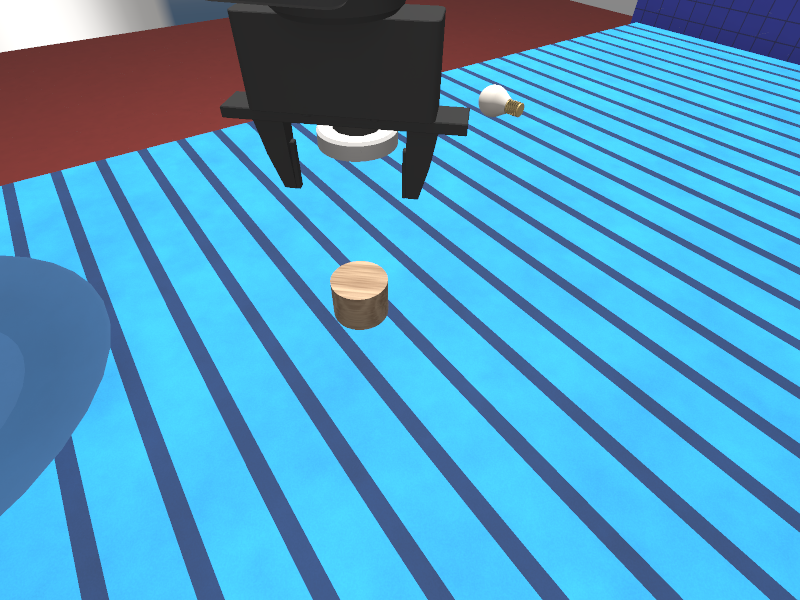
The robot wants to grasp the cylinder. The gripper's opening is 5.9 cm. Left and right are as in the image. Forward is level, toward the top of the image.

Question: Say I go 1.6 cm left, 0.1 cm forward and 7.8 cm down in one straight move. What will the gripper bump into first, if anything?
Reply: The cylinder
